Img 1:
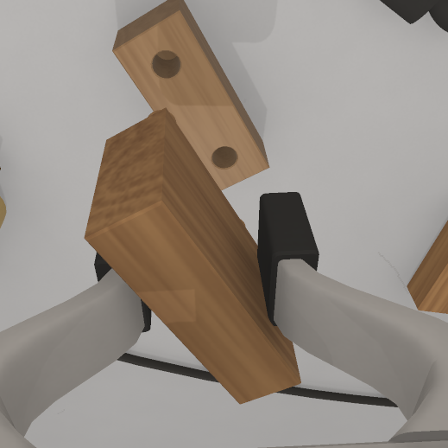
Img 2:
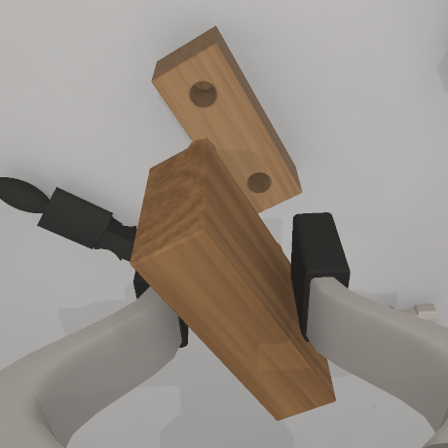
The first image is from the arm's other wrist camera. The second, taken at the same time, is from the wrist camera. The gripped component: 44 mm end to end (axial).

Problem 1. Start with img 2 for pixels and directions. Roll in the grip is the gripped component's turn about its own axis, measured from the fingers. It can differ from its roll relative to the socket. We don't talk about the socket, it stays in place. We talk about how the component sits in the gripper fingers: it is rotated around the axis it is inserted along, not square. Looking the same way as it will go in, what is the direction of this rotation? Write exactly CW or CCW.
CCW
